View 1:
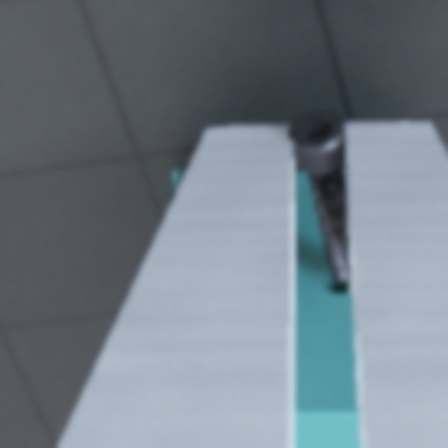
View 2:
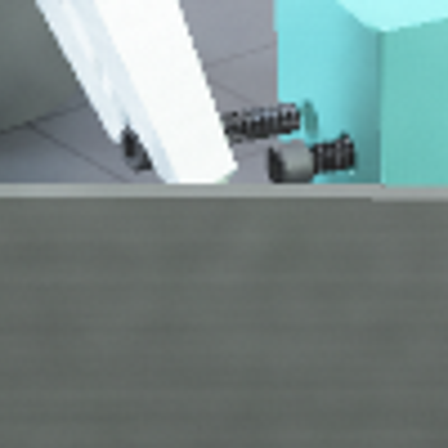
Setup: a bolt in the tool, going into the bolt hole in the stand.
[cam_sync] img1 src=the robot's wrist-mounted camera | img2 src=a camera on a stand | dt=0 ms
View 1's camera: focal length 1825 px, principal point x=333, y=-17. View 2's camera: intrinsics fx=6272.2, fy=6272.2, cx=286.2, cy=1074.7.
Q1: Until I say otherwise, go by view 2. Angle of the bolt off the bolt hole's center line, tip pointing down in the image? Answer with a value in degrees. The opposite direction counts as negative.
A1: +2
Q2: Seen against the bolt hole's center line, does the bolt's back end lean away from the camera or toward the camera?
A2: toward
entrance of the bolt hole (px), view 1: x=340, y=276
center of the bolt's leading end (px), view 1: x=347, y=269
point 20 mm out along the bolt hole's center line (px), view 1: x=337, y=104
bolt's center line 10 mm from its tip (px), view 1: x=330, y=194
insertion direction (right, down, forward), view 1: [0.01, 0.79, 0.61]
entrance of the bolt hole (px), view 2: x=310, y=120
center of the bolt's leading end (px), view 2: x=293, y=117
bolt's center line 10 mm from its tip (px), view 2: x=203, y=133
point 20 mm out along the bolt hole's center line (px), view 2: x=117, y=163
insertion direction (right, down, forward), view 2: [0.91, -0.25, 0.34]
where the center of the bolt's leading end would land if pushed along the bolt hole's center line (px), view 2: x=307, y=113
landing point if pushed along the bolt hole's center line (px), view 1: x=347, y=280
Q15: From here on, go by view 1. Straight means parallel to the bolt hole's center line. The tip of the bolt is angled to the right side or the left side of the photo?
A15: It is angled to the right side.
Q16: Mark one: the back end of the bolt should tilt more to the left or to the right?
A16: right
